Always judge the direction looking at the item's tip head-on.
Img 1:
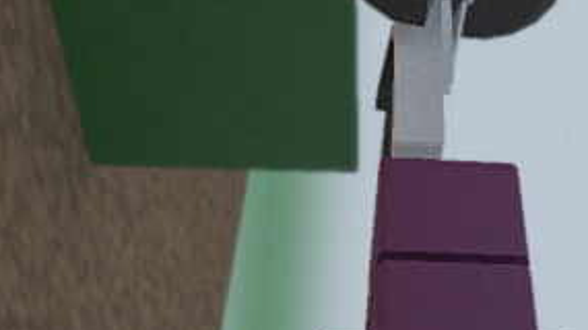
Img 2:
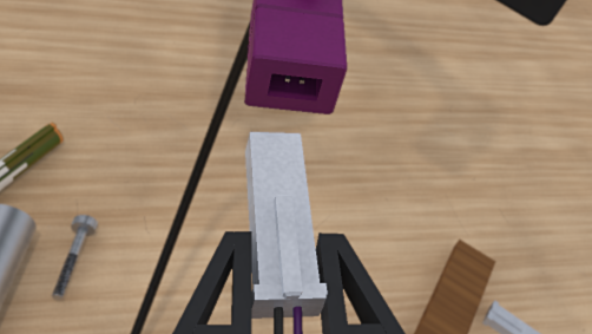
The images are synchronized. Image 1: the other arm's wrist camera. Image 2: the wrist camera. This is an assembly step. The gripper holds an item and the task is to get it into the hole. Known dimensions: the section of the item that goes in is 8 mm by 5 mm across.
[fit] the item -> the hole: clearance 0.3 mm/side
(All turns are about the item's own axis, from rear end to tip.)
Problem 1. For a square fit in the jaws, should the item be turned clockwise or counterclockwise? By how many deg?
4° clockwise
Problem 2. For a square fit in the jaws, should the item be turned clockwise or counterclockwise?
clockwise
